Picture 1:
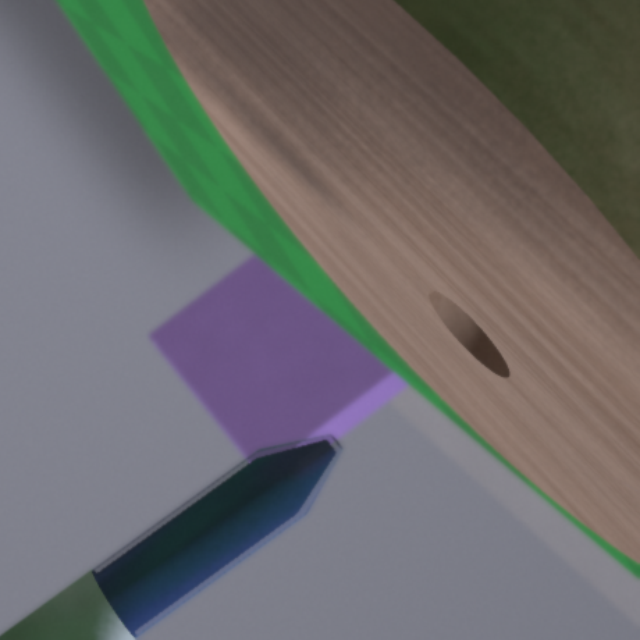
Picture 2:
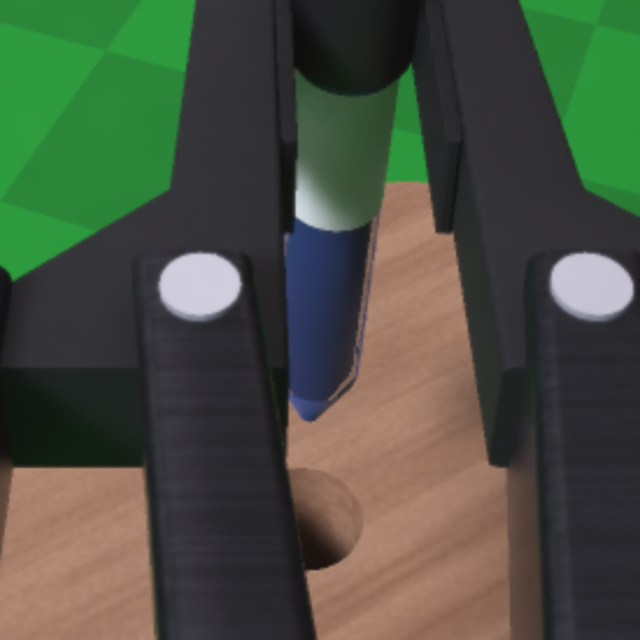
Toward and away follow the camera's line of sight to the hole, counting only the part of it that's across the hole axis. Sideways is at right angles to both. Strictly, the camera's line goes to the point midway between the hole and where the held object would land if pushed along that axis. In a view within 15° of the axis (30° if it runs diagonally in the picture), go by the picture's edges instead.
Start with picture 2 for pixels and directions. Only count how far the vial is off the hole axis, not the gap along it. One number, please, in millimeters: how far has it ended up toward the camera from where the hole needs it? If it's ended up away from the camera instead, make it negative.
+1 mm

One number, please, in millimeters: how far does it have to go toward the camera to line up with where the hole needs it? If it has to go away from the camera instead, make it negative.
-1 mm

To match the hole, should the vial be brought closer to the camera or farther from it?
Farther

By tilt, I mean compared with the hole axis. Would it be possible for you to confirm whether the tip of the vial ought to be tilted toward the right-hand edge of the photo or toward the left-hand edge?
It ought to be tilted toward the right-hand edge.

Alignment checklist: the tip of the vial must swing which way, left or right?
right
